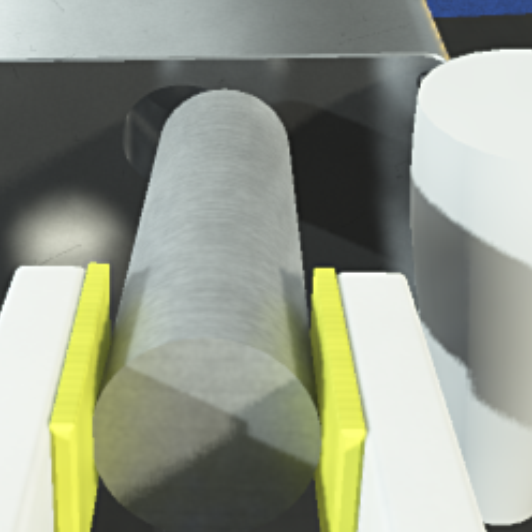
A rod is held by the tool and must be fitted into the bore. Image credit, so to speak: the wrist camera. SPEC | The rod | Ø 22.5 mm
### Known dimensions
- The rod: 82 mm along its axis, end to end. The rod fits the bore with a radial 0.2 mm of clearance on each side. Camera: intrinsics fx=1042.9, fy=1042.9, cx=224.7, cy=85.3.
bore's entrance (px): (183, 139)
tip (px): (224, 151)
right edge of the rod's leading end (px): (288, 155)
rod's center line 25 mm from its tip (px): (220, 208)
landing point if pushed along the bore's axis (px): (224, 118)
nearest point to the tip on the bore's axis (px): (181, 173)
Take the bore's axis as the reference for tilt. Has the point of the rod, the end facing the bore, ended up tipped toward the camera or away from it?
Away from it
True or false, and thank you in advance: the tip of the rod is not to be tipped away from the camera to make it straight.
True
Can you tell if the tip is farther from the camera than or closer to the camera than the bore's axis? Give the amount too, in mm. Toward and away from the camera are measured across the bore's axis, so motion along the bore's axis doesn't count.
4.9 mm closer
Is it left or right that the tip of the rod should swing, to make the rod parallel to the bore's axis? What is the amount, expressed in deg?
1° left
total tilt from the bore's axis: 11°
